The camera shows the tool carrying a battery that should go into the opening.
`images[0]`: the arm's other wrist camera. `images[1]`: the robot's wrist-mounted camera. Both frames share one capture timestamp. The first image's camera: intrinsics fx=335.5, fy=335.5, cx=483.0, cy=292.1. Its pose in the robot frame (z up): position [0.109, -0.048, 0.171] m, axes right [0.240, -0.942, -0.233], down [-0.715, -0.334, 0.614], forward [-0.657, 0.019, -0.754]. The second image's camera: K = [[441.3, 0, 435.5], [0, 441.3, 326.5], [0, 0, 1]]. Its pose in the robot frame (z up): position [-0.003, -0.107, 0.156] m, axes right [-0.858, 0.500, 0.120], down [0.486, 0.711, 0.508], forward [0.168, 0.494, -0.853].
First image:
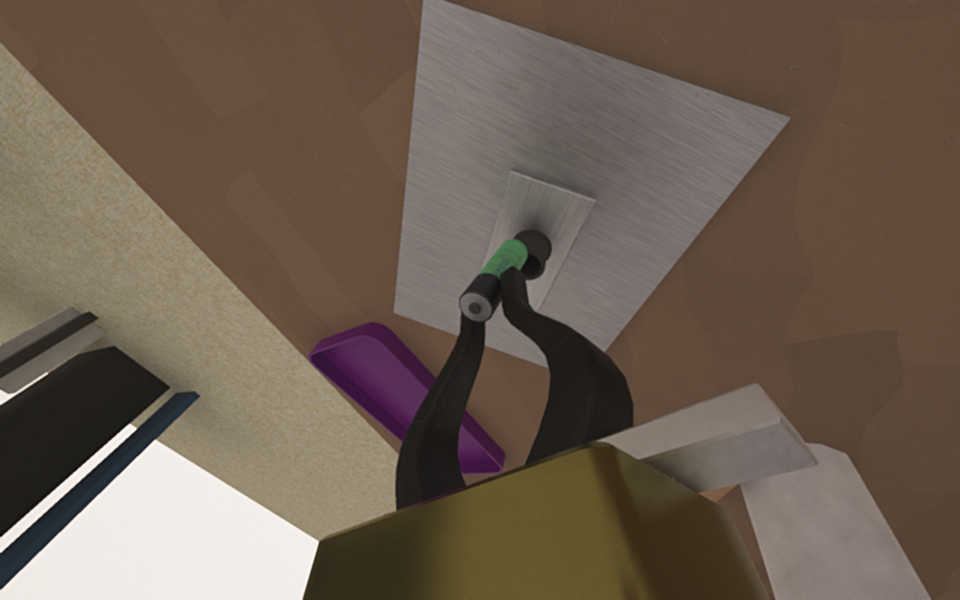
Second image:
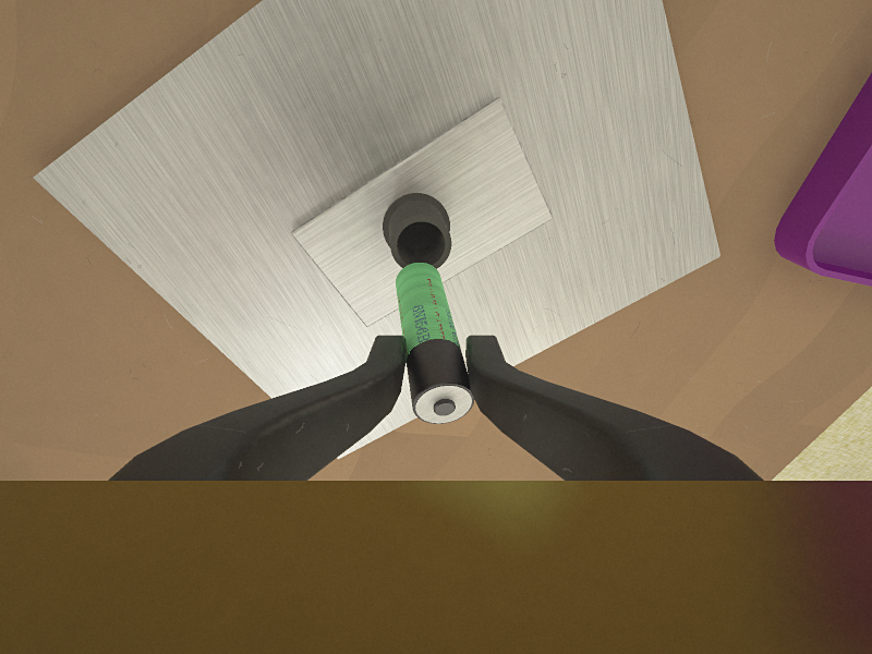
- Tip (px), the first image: (513, 252)
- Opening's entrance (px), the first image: (526, 265)
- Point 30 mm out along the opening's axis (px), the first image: (517, 303)
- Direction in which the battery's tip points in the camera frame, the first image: [0.36, -0.51, 0.78]
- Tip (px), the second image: (418, 281)
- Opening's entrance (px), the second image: (421, 245)
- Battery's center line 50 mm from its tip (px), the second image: (443, 405)
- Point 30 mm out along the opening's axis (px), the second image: (432, 288)
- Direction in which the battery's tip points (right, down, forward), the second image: [-0.15, -0.64, 0.76]
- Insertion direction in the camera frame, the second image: [-0.12, -0.51, 0.85]
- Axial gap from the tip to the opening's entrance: 2 mm
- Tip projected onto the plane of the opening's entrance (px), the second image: (417, 278)
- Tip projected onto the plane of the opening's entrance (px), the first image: (514, 249)

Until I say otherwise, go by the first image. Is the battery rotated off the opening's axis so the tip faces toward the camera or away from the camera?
Away

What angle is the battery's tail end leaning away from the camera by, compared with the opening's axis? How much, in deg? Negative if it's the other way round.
-4

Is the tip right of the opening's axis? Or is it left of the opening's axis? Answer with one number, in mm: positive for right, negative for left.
-8

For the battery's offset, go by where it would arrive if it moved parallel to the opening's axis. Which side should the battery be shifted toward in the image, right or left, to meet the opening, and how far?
Right, 8 mm

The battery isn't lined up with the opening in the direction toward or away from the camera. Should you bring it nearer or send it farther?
Farther

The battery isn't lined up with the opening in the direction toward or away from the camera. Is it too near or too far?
Too near

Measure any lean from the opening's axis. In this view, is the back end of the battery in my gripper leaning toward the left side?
Yes

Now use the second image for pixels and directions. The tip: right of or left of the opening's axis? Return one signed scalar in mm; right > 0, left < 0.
-3

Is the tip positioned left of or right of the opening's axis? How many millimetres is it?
Left, 3 mm
